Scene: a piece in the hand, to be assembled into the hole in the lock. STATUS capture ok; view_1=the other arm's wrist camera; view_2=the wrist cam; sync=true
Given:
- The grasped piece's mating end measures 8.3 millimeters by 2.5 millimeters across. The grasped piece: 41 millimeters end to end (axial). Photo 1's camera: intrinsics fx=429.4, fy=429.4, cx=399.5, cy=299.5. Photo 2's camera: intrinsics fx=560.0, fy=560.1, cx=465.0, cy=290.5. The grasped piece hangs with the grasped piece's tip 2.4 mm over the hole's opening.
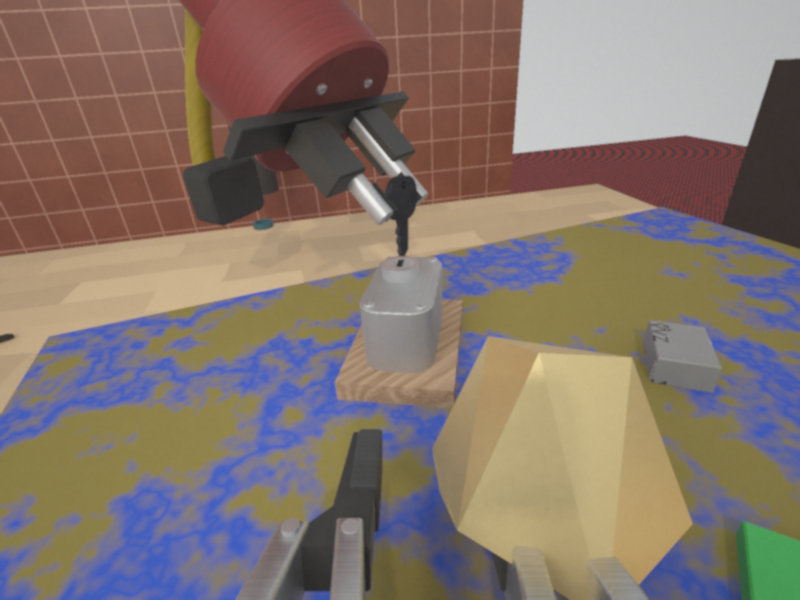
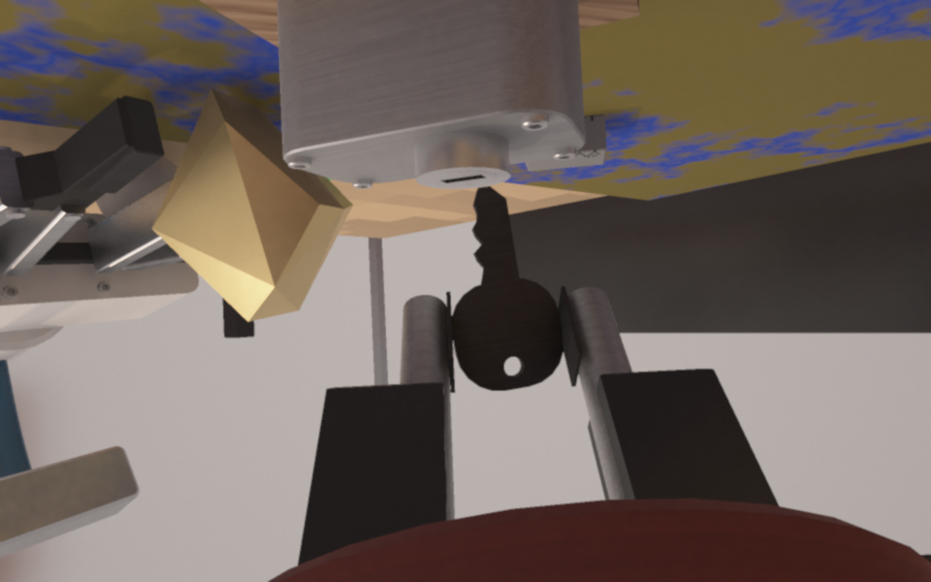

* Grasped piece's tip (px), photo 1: [402, 255]
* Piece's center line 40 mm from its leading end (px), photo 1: [401, 177]
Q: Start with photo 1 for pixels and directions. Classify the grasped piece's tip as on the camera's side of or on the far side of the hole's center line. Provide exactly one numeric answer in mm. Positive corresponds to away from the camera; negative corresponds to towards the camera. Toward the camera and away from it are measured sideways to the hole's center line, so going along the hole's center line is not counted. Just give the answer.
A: 4.0
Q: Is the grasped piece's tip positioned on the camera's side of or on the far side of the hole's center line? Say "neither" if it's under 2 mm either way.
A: Far side
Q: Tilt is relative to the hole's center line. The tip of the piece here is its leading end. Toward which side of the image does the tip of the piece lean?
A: Left
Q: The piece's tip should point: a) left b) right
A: b
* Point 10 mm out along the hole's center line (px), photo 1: [399, 245]
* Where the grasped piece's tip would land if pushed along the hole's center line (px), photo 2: [482, 176]
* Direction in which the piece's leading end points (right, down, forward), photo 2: [-0.16, -0.99, 0.04]
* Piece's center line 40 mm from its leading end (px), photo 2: [515, 383]
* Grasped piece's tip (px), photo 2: [483, 188]
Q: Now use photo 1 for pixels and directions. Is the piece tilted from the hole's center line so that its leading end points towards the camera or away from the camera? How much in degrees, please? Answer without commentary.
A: Towards, 6°
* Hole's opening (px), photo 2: [463, 178]
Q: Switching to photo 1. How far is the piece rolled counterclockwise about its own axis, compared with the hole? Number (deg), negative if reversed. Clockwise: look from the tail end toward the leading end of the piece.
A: -28
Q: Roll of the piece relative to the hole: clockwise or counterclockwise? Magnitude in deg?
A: Clockwise, 28°
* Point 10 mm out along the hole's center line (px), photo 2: [465, 227]
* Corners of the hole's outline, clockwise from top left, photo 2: [440, 180], [481, 174], [486, 177], [446, 183]
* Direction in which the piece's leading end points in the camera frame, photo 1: [0.01, 0.92, 0.40]
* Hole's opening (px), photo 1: [400, 263]
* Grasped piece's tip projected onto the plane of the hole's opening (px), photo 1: [402, 259]
